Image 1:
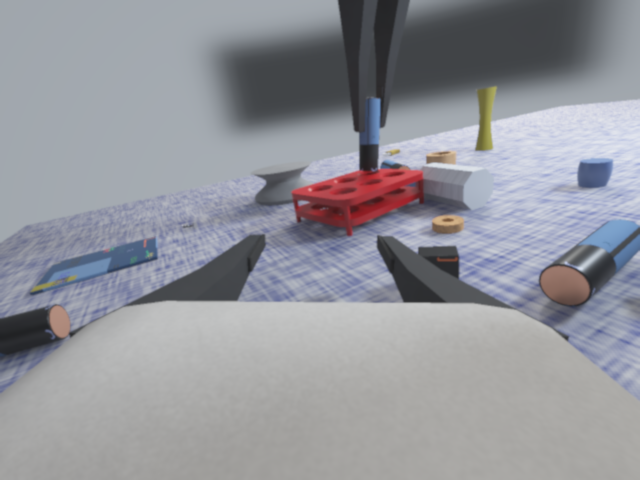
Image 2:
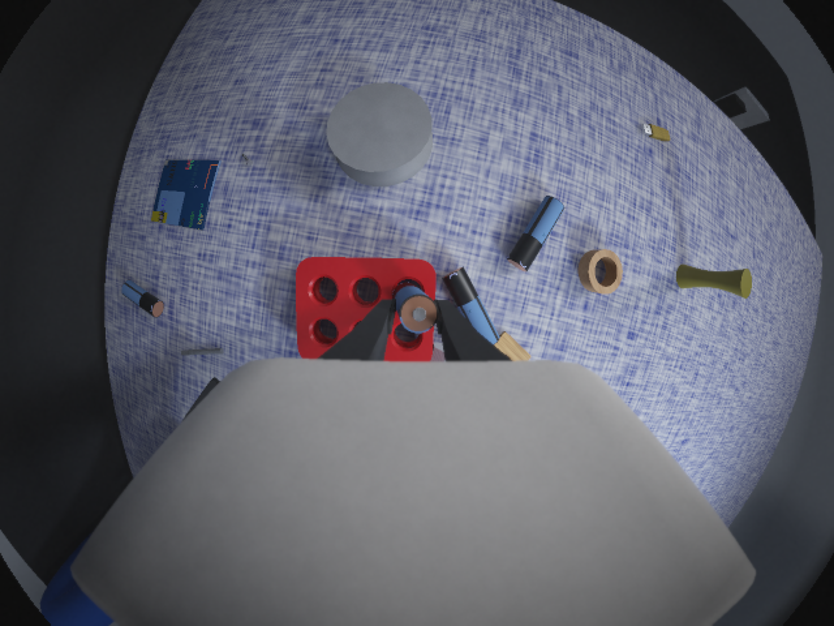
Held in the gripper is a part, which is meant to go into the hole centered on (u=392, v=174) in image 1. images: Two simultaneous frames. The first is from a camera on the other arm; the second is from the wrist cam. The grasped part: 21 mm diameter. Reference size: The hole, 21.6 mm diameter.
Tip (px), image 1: (368, 170)
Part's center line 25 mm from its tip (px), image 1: (368, 146)
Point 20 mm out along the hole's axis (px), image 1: (391, 153)
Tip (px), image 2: (406, 296)
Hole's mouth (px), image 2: (406, 336)
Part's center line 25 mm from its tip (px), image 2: (409, 301)
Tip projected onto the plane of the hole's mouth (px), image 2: (406, 295)
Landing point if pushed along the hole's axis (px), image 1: (368, 173)
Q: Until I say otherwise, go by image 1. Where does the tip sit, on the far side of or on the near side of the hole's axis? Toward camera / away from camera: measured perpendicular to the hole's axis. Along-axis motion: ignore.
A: Far side
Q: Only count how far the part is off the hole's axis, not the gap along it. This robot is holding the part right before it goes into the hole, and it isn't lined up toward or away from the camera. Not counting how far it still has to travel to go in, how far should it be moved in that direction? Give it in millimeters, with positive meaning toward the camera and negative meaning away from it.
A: +20.4 mm
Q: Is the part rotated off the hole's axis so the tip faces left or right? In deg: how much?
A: 6.2 deg left
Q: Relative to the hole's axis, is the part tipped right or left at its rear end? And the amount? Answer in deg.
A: 6.2 deg right
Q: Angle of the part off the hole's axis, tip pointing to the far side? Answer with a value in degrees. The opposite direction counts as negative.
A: -4.4
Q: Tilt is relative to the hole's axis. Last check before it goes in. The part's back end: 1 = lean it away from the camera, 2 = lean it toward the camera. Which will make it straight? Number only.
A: 2
